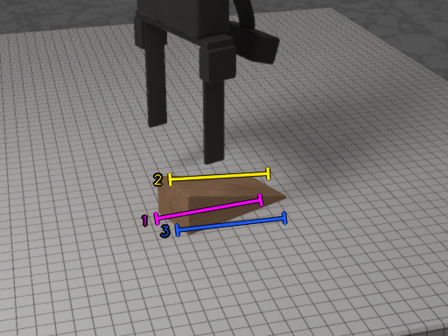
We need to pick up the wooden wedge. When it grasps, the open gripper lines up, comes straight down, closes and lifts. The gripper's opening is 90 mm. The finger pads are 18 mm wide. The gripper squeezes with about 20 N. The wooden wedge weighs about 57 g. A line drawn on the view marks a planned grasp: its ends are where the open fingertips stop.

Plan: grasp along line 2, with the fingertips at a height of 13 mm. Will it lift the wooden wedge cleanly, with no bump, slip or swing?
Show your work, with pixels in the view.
Open fingertips: (170, 179) and (268, 173)
Way in: clear.
The fingers overlap it by 4 mm from their tips.
They meet a corner or a slope.
That's too steep for friction to hold.
Answer: No.
